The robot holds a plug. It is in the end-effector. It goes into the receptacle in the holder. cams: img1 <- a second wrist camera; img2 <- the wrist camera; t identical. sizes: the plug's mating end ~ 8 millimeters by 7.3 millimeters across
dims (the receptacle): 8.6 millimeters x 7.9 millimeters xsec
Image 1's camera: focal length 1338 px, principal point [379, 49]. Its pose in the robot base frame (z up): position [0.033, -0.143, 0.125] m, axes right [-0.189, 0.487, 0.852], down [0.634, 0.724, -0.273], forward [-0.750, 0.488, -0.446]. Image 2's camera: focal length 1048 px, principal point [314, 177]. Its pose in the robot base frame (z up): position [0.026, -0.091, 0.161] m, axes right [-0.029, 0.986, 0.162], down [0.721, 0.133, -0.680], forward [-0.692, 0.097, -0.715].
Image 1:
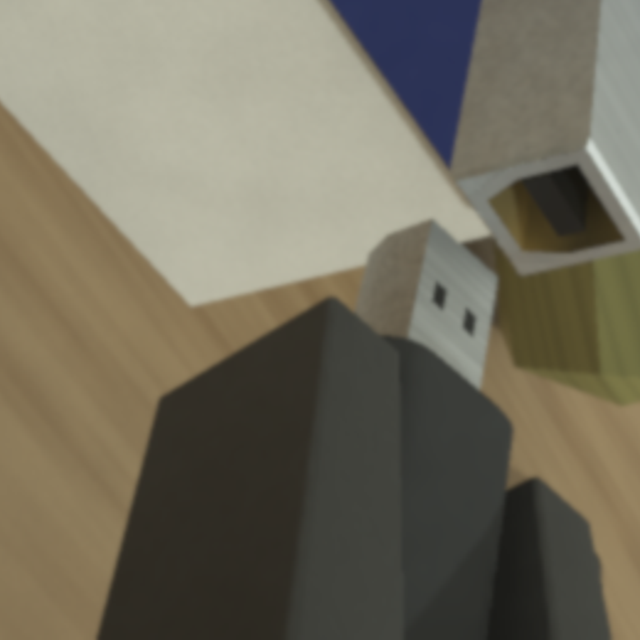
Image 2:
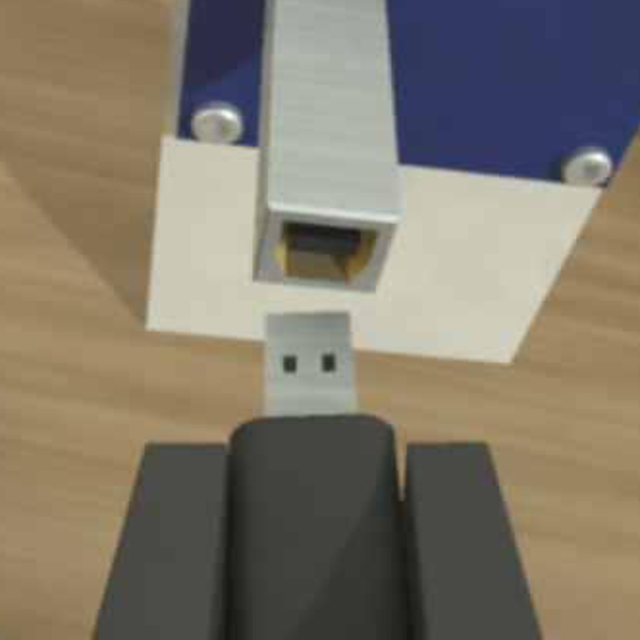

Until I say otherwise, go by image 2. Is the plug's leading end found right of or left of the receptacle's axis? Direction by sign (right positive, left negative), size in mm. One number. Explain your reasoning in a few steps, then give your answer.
Tip at [307, 331], receptacle at [323, 253]
Gap along the axis ≈ 1.3 mm
Pushed straight in, it lands at [307, 320]
Its miss has a component of 16.5 px left
Scale that way ≈ 10.65 px/mm
Offset = 16.5 / 10.65 = 1.5 mm
=> -1.5

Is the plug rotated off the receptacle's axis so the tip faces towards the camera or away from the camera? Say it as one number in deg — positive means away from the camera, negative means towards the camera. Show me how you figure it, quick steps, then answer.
Tip at [307, 331]
20 mm back along its center line: [315, 534]
If it were straight, that would be at [306, 529]
The difference has a component of 5.4 px away from the camera
At about 5.3 px/mm, that's 5.4 / 5.3 = 1.0 mm
Its back end leans asin(1.0 / 20) = 3° that way, so its tip points towards the camera
=> -3

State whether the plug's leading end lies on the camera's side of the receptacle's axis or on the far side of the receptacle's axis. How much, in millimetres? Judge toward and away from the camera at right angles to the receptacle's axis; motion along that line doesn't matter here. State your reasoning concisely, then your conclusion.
Image 2: tip at [307, 331], receptacle at [323, 253]
Image 1: tip at [428, 258], receptacle at [552, 214]
Let g be the gap along the axis, d the offset away from image 2's camera, and s the offset to the right in image 2
s ≈ -1.5 mm
In image 2 it looks 7.5 mm out along the axis: 0.77 g + 0.64 d + 0.01 s = 7.5
In image 1 it looks -9.0 mm across the axis (right is positive): -0.78 d + 0.62 s = -9.0
Solving: g = 1.2 mm, d = 10.3 mm
=> far side, 10.3 mm

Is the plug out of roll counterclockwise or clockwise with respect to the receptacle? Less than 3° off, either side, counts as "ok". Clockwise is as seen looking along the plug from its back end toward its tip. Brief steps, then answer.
Across its tip, its midline runs from [266, 332] to [348, 330]
Matched to the receptacle, that would run from [266, 329] to [348, 333]
So it's rolled about 10° counterclockwise
=> counterclockwise

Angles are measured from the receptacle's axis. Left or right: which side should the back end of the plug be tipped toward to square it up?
Left

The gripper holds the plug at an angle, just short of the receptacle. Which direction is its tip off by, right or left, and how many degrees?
Left, 2 degrees

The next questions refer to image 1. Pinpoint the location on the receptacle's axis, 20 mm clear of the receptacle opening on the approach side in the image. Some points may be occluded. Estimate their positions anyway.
[527, 453]

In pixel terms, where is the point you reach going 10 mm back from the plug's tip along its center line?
[405, 372]

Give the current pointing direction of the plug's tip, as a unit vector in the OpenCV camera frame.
[0.19, -0.70, 0.69]

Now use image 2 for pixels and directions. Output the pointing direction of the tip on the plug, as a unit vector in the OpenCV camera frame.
[-0.04, -0.76, 0.65]

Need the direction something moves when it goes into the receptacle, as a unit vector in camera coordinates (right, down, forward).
[0.00, -0.72, 0.69]

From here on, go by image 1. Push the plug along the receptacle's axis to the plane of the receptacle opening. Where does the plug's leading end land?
[430, 245]

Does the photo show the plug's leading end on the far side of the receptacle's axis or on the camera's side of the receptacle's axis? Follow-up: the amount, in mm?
far side, 5.7 mm

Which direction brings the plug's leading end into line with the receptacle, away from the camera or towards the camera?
towards
